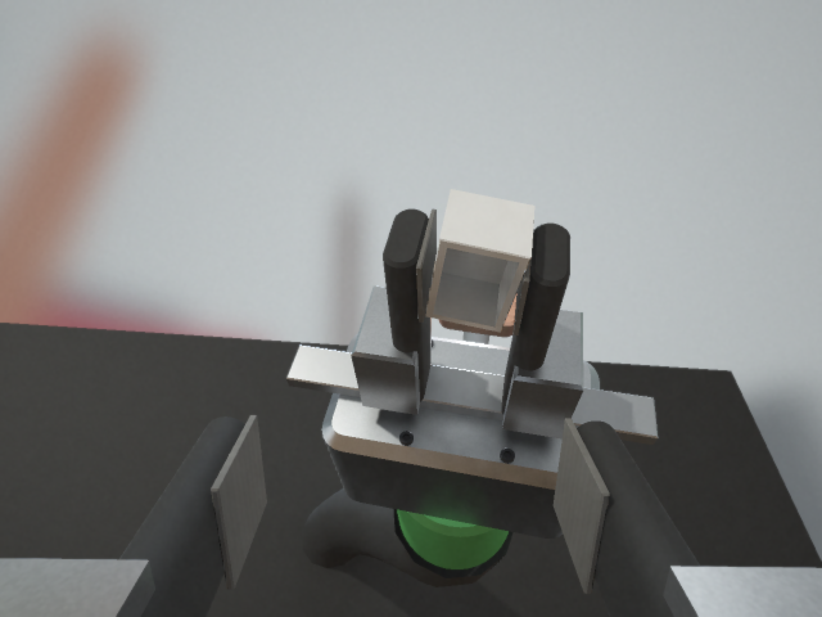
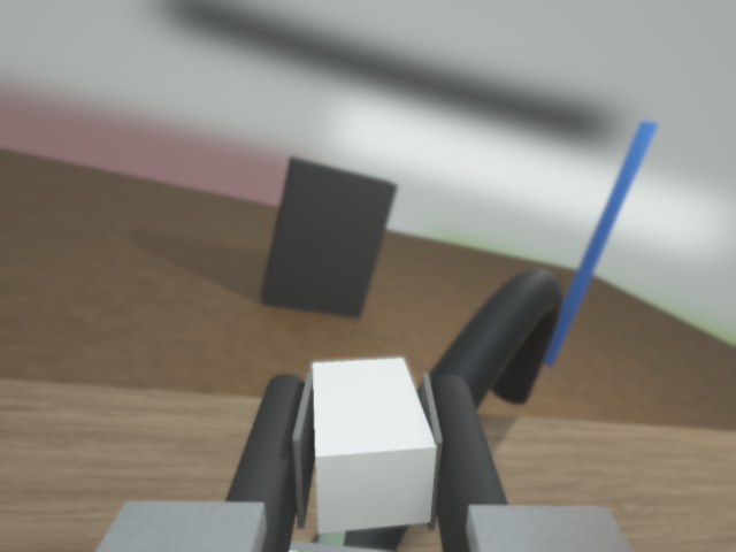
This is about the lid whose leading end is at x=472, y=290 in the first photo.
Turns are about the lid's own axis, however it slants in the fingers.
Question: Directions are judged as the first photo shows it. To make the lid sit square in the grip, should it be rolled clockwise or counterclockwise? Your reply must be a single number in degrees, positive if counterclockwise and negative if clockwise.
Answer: 8
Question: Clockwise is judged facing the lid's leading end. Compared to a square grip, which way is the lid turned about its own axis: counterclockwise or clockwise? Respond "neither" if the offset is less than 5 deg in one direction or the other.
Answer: Clockwise
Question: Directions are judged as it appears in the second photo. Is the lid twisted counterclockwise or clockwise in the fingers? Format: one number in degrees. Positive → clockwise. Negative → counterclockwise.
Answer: -8
